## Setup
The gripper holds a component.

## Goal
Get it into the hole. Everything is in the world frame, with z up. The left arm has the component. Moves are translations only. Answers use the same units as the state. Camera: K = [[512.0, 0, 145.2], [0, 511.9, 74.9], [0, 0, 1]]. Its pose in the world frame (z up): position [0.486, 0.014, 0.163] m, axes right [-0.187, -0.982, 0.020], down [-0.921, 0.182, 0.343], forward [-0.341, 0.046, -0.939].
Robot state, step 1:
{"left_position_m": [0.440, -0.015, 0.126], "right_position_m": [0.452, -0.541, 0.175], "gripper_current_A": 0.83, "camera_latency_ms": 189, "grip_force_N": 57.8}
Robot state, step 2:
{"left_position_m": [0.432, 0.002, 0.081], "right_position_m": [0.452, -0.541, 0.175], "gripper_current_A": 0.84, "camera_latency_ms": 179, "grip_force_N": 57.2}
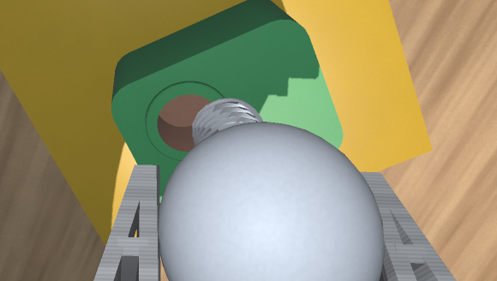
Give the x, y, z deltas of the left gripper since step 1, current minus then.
[-0.008, 0.017, -0.045]
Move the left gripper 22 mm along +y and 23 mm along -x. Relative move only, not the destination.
[-0.023, 0.022, 0.000]
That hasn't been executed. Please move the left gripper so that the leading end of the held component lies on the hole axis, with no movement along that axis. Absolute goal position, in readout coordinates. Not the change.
[0.422, 0.010, 0.081]
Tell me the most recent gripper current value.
0.84 A
